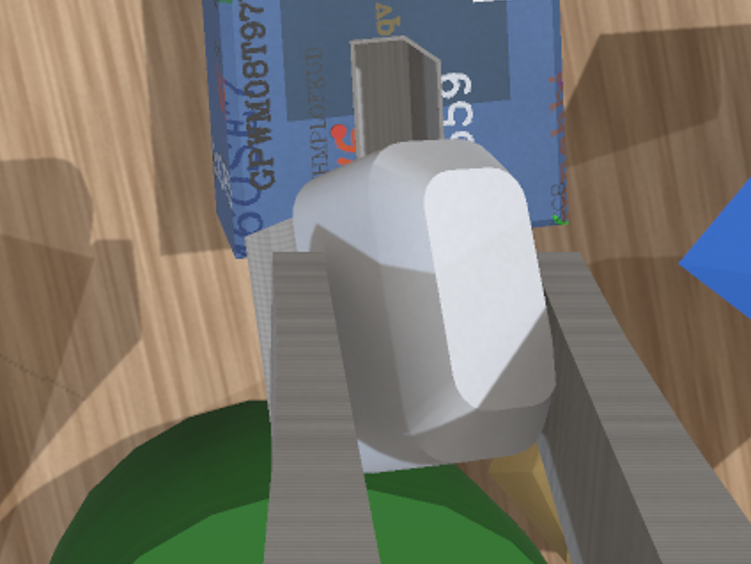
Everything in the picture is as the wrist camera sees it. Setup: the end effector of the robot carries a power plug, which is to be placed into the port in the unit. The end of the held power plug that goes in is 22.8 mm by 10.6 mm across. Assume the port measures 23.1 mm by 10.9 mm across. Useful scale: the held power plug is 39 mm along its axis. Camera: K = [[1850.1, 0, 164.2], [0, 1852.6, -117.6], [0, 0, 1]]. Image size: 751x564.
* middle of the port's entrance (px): (399, 125)
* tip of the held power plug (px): (301, 337)
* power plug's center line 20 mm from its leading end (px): (388, 313)
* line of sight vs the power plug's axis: 27°
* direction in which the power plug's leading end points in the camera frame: [-0.38, 0.33, 0.86]
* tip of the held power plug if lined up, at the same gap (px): (486, 228)
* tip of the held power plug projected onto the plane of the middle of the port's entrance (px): (245, 216)
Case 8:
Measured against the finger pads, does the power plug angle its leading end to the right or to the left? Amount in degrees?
left, 22°
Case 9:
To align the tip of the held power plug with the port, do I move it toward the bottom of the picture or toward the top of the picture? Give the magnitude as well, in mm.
up, 11.7 mm
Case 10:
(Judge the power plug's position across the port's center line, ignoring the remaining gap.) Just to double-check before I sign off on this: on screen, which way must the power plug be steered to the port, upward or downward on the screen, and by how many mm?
Upward, 11.7 mm
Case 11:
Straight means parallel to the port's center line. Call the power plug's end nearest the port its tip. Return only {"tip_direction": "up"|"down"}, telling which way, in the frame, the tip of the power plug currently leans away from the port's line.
{"tip_direction": "down"}
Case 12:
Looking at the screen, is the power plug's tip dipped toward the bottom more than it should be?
Yes
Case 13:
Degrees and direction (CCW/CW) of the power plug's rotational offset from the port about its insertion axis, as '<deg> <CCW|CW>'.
4 CW
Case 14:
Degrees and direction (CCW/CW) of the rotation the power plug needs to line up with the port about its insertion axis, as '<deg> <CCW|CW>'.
4 CCW
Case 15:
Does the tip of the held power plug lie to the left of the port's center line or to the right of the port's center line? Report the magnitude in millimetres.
left, 20.6 mm
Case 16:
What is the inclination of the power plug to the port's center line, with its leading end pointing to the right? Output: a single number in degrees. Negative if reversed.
-17
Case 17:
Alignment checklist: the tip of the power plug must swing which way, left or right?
right
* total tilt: 33°
